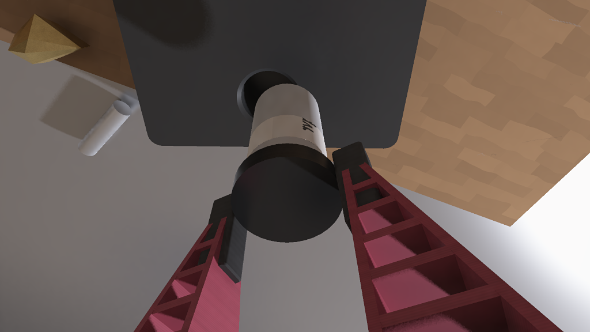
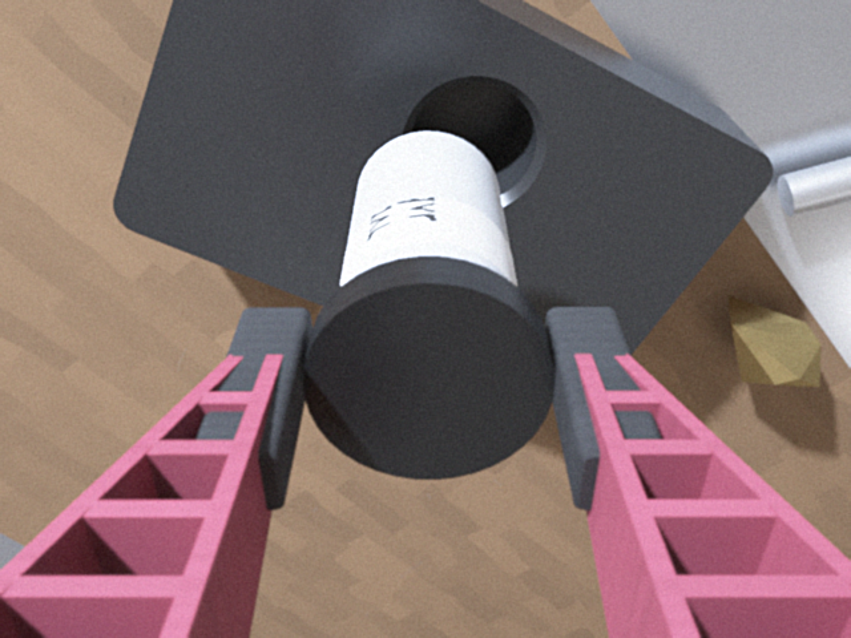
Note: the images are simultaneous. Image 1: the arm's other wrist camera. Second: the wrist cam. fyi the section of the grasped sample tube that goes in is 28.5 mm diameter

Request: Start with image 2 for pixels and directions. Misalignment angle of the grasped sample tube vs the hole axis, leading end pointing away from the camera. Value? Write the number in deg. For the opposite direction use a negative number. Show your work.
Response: If it were straight, the grasped sample tube would be seen about 26° from end-on
It's seen about 25° from end-on
Its back end leans 26 - 25 = 1° toward the camera, so its leading end points away from the camera
Final answer: +1
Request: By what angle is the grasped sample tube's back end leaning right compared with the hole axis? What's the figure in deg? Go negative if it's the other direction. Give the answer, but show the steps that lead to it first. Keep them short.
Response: Leading end at (428, 198)
50 mm back along its center line: (428, 343)
If it were straight, that would be at (435, 347)
The difference has a component of 6.0 px left
At about 6.76 px/mm, that's 6.0 / 6.76 = 0.9 mm
Its back end leans asin(0.9 / 50) = 1° that way, so its leading end points right
Final answer: -1
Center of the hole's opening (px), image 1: (269, 99)
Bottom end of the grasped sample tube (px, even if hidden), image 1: (286, 113)
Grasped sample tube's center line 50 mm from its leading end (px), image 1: (287, 181)
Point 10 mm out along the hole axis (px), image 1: (267, 108)
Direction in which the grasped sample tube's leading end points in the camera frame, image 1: [-0.02, -0.57, 0.82]
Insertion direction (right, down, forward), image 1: [0.00, -0.57, 0.82]
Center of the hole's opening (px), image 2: (473, 148)
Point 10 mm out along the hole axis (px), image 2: (476, 166)
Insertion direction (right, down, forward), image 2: [-0.02, -0.57, 0.82]
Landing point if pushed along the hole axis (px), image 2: (426, 149)
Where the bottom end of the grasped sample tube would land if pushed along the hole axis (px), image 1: (288, 91)
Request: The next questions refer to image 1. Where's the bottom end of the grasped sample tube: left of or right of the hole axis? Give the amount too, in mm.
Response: Right, 9.0 mm
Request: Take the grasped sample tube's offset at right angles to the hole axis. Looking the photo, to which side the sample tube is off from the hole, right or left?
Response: Right
